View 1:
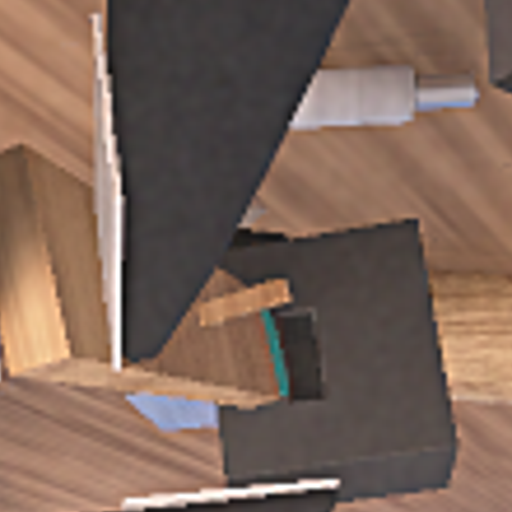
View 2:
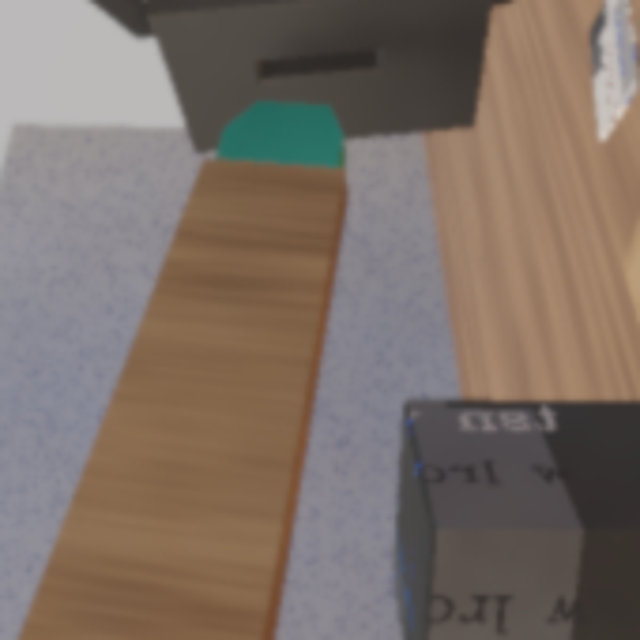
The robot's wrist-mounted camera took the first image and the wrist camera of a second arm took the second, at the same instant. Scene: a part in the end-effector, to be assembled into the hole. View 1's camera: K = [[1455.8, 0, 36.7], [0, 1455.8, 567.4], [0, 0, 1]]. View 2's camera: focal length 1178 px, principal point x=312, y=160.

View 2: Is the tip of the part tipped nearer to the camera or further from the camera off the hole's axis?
further
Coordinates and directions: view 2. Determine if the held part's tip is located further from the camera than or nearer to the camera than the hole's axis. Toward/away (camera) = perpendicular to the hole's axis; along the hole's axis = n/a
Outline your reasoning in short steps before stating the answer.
View 2: tip at x=294, y=110, hole at x=319, y=67
View 1: tip at x=273, y=358, hole at x=302, y=355
Let g be the gap along the axis, d the offset away from view 2's camera, and s the offset to the right in view 2
s ≈ -2.7 mm
In view 2 it looks 3.8 mm out along the axis: 0.87 g + 0.5 d + 0.01 s = 3.8
In view 1 it looks -3.4 mm across the axis (right is positive): 1.0 d - 0.09 s = -3.4
Solving: g = 6.5 mm, d = -3.6 mm
So: nearer
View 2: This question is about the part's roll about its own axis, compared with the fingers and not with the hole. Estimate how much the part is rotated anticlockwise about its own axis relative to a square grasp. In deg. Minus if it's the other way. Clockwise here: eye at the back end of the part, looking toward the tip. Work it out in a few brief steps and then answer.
Across its tip, its midline runs from x=259, y=108 to x=330, y=113
Square in the fingers, that would run from x=259, y=105 to x=330, y=116
So it's rolled about 7° anticlockwise
So: 7
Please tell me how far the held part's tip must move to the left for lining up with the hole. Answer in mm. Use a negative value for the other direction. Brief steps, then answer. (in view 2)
Tip at x=294, y=110, hole at x=319, y=67
Gap along the axis ≈ 6.6 mm
Pushed straight in, it lands at x=290, y=50
Its miss has a component of 28.0 px to the left
Scale that way ≈ 10.31 px/mm
Offset = 28.0 / 10.31 = 2.7 mm
So: -2.7
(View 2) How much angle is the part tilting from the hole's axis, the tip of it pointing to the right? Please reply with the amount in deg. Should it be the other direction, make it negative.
14
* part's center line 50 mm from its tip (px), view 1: x=118, y=298
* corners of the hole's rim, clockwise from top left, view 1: x=280, y=316, x=311, y=311, x=324, y=395, x=293, y=400
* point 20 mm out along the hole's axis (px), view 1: x=300, y=284
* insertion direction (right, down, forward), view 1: [0.18, 0.26, 0.95]
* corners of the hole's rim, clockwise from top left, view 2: x=258, y=63, x=378, y=52, x=378, y=71, x=262, y=82
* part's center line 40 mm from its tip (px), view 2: x=186, y=506
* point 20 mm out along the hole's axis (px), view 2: x=336, y=256
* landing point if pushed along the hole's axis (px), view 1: x=275, y=379
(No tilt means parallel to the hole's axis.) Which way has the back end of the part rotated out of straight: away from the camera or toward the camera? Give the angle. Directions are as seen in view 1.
Toward the camera, 16°
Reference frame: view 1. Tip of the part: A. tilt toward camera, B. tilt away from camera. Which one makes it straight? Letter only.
A
